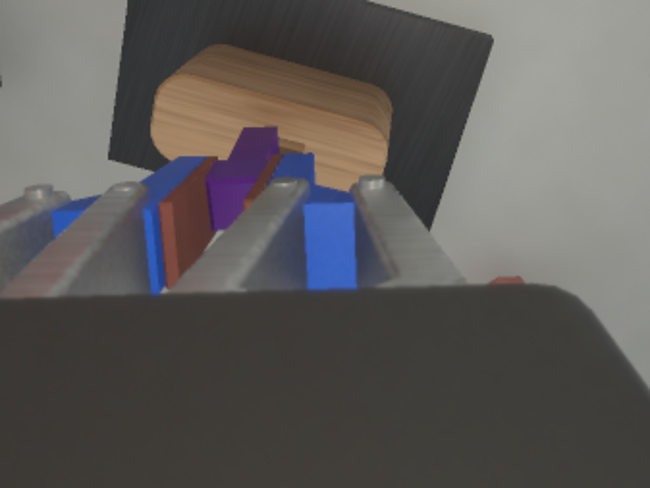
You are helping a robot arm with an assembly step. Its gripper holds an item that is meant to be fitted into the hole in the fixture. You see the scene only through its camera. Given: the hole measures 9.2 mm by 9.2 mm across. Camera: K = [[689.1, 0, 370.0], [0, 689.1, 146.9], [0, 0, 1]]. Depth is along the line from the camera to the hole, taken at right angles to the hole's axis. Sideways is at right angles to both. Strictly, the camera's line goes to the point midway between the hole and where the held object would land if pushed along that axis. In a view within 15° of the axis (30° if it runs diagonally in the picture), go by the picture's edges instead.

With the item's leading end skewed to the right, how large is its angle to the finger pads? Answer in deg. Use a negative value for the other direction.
0.0
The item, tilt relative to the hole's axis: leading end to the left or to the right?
left
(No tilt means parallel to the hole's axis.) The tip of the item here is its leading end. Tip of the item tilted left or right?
Left
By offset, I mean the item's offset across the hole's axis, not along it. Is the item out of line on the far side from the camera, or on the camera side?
On the camera side, 2.2 mm.
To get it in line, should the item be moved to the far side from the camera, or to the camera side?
To the far side from the camera, 2.2 mm.
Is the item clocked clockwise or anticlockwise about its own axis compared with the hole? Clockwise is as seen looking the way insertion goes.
anticlockwise
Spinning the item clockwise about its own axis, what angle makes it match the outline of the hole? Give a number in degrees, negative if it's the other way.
16.4
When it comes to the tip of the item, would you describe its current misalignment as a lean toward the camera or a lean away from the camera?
Away
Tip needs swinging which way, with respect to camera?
Toward the camera.
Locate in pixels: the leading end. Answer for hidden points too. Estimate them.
(261, 142)
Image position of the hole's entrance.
(284, 155)
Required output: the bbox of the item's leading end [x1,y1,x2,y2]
[243, 126, 280, 158]
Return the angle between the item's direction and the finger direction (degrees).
9.3°
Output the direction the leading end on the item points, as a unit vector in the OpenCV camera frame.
[-0.01, -0.36, 0.93]
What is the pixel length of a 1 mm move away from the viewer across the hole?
3.4
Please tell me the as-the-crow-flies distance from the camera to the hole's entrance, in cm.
18.7 cm
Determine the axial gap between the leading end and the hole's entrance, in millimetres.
4.0 mm
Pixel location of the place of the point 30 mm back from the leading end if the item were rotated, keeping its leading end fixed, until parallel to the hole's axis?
(233, 191)
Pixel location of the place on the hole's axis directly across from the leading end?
(281, 161)
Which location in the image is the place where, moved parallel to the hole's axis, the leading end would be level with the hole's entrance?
(265, 137)
